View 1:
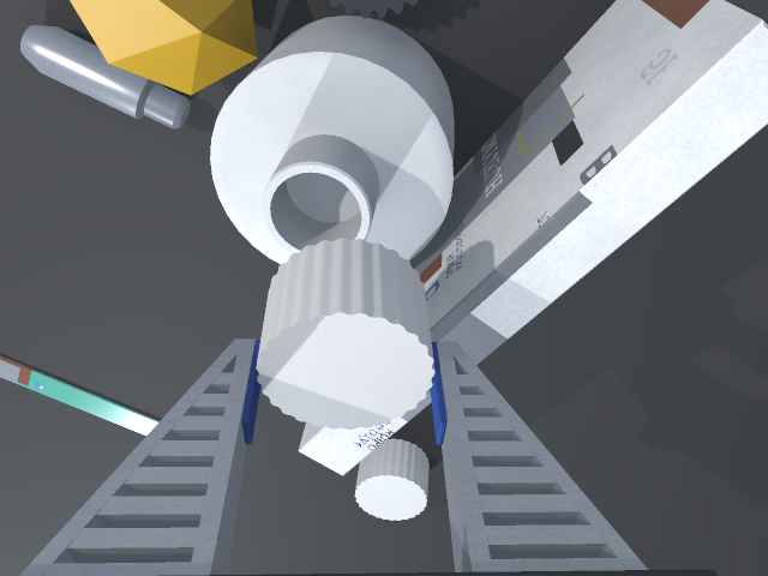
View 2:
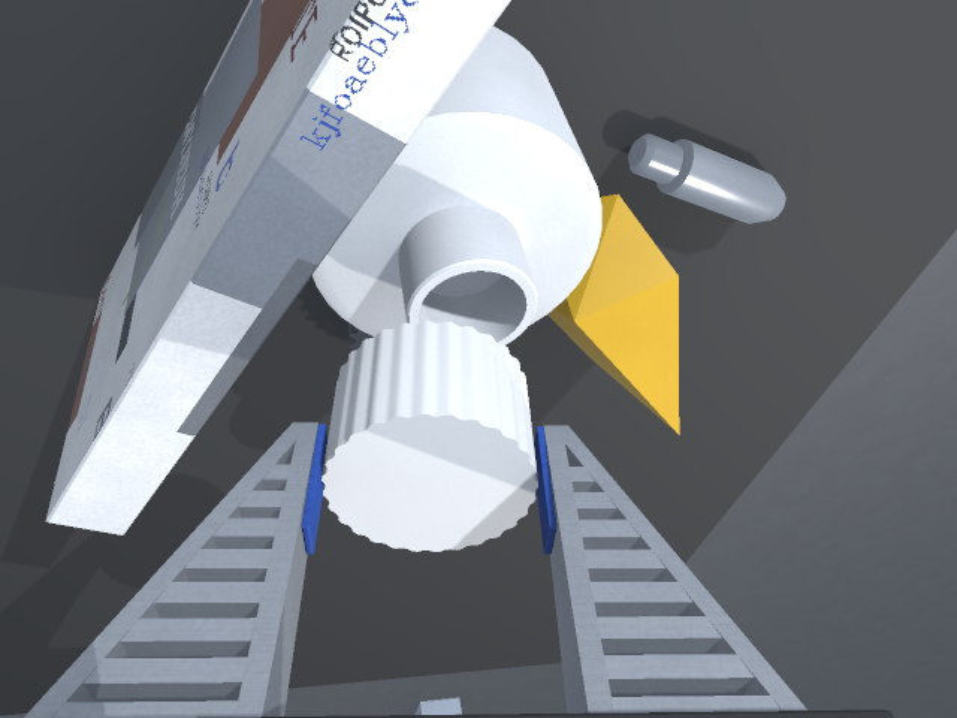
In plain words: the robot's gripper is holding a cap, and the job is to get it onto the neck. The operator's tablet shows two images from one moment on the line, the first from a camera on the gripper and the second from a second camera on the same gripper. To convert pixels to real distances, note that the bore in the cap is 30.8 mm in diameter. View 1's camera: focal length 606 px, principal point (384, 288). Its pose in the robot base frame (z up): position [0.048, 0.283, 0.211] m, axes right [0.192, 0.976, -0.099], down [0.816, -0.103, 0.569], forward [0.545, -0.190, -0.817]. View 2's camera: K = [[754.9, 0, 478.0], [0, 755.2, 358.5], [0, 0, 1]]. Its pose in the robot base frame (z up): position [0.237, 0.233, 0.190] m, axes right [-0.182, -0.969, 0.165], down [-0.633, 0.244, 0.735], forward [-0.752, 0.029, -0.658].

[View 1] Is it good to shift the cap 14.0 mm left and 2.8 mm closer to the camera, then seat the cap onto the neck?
No. Swing the cap's back end 9° left and 4° closer to the camera, pivoting on its leading end. Then make that move, and push it straight on.

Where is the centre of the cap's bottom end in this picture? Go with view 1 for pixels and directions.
(347, 300)

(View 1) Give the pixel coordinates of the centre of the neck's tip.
(315, 215)

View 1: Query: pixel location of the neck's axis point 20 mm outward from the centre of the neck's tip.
(299, 254)

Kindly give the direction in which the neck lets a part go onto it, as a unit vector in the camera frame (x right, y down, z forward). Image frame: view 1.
[0.10, -0.57, 0.82]

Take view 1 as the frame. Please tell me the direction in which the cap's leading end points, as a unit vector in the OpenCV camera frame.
[-0.03, -0.66, 0.75]

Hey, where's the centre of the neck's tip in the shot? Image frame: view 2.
(473, 312)

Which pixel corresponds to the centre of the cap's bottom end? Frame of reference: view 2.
(432, 394)

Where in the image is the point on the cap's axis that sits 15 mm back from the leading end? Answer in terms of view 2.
(431, 454)

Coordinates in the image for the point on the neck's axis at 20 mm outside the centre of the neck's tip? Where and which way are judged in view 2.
(488, 379)

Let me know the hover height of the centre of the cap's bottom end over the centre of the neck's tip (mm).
27.9

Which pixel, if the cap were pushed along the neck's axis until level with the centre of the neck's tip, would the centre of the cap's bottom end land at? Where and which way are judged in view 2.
(416, 295)

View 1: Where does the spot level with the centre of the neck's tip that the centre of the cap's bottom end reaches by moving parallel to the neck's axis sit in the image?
(362, 240)

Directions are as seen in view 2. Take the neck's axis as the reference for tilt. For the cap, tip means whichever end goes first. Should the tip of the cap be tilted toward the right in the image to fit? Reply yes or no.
no

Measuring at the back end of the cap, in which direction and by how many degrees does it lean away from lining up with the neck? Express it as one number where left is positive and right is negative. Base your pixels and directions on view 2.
+7°
